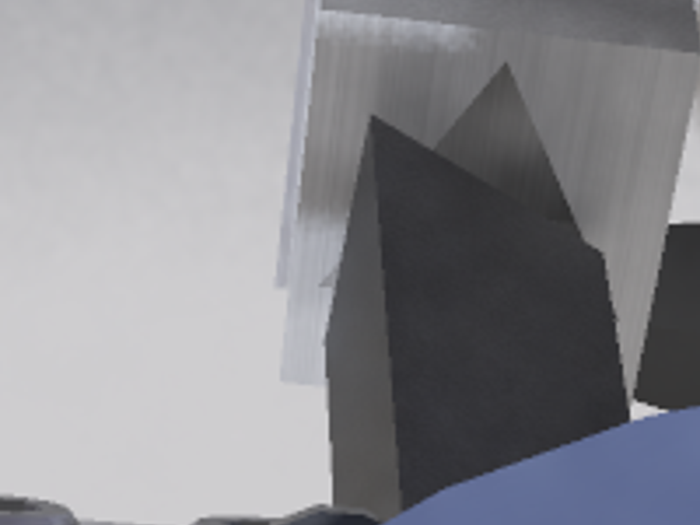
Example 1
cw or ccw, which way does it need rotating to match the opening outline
cw
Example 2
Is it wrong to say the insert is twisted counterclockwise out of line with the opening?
No
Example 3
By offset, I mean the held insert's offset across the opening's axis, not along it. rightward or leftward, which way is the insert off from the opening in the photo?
leftward
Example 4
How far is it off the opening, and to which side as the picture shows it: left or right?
3.5 mm to the left
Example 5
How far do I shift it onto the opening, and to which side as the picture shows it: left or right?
3.5 mm to the right
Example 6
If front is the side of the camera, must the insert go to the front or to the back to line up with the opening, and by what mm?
To the back, 0.8 mm.
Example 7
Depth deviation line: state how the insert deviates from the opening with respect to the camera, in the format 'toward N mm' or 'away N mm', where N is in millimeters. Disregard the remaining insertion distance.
toward 0.8 mm
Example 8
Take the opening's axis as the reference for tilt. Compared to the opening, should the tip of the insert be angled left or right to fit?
Right.
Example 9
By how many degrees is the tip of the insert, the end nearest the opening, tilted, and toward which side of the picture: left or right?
5.3° to the left
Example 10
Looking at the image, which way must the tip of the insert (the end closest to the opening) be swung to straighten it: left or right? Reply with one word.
right
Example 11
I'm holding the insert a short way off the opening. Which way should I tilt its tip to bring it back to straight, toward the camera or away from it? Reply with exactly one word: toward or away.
away
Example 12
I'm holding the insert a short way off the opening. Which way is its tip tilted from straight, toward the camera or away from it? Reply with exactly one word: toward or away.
toward
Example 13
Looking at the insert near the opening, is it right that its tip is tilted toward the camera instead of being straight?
Yes
